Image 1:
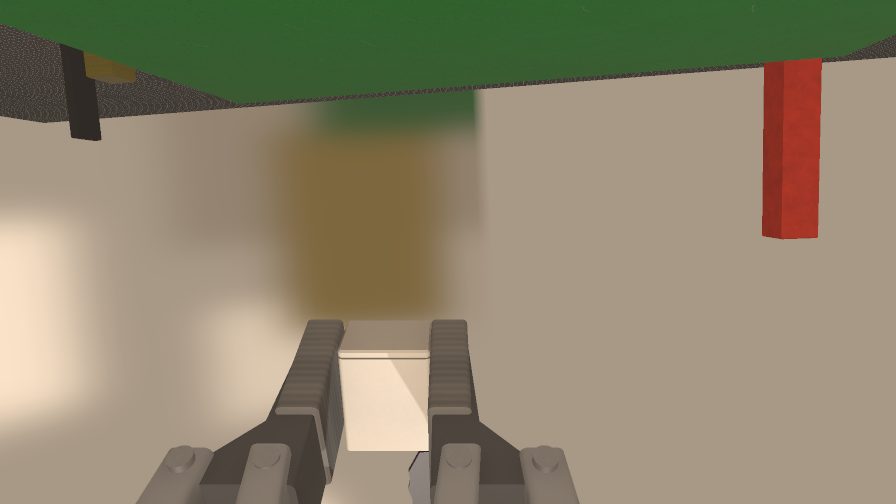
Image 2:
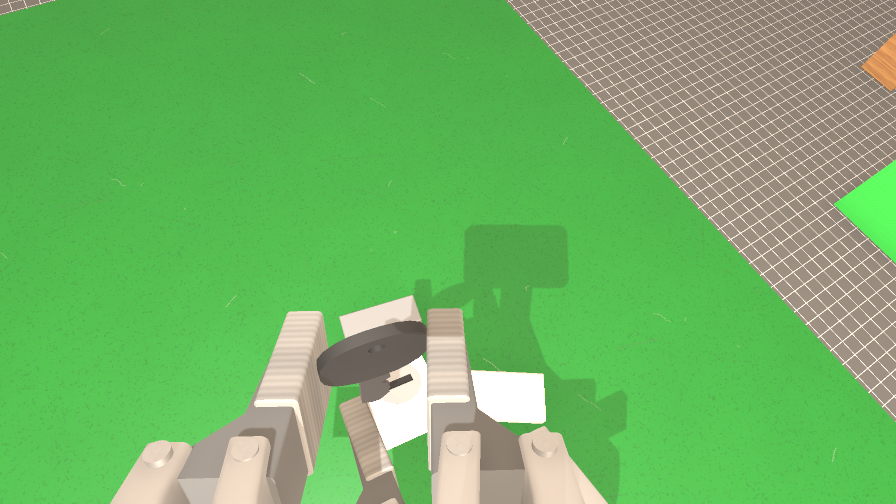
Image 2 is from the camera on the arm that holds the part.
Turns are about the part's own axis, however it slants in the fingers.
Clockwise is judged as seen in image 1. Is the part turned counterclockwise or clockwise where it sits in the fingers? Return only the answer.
Clockwise
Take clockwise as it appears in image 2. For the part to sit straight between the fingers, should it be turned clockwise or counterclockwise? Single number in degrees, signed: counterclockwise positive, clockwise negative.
-20
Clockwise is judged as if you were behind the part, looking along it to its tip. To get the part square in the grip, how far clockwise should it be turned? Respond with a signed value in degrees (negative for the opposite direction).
20
